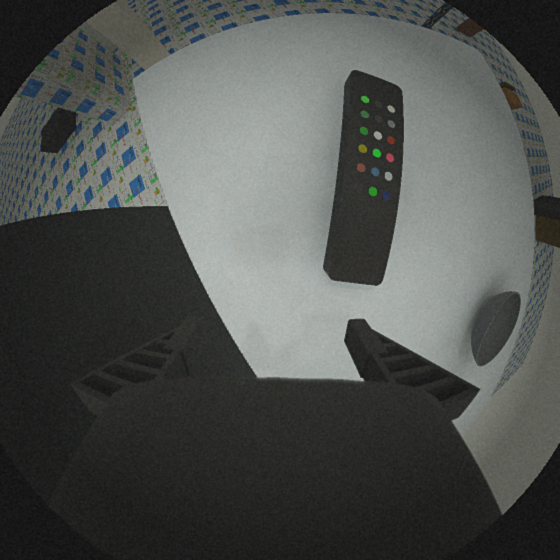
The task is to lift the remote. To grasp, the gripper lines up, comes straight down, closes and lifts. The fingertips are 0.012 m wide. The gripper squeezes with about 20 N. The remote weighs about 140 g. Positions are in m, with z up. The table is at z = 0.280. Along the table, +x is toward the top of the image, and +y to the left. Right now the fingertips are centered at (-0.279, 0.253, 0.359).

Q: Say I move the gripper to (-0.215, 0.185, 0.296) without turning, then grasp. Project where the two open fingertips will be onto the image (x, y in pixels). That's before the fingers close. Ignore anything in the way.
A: (320, 203) and (403, 213)

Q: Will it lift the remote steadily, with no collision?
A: Yes
